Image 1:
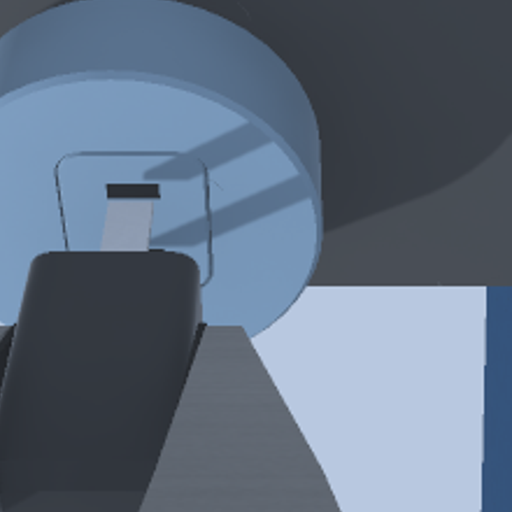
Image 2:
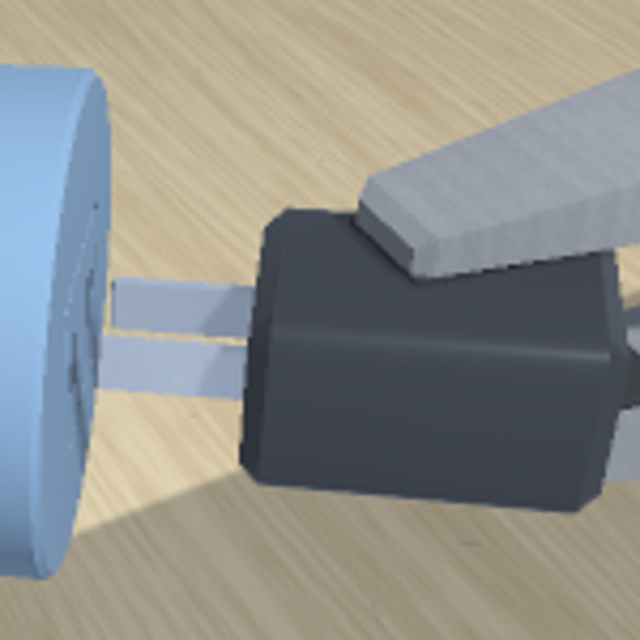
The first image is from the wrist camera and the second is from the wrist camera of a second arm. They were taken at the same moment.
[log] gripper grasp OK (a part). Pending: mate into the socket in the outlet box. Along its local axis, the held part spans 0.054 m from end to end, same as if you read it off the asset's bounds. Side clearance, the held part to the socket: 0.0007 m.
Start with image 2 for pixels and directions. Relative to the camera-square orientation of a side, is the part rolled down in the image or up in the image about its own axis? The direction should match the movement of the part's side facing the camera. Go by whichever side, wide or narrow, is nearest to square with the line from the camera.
down
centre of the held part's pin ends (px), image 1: [134, 236]
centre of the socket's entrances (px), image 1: [136, 224]
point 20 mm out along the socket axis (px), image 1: [122, 322]
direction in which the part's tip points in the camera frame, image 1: [0.00, -0.64, 0.77]
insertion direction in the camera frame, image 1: [0.00, -0.64, 0.77]
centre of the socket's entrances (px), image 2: [81, 329]
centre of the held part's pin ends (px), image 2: [104, 331]
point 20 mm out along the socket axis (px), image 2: [258, 343]
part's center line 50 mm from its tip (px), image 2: [565, 366]
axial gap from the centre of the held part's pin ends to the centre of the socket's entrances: 2.6 mm
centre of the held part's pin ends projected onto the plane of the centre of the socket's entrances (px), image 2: [81, 329]
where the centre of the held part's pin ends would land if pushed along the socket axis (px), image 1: [136, 224]
